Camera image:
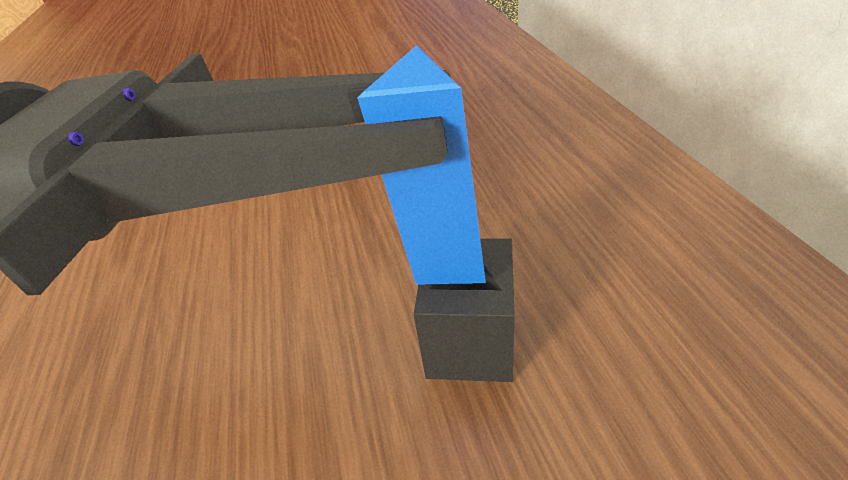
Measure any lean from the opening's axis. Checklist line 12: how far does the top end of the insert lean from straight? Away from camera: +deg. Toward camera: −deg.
-7°
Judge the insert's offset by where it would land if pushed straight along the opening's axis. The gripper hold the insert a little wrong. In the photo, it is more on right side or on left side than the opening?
Left side
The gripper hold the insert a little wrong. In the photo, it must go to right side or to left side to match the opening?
Right side
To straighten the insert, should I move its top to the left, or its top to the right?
Top to the right
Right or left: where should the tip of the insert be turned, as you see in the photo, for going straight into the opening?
left
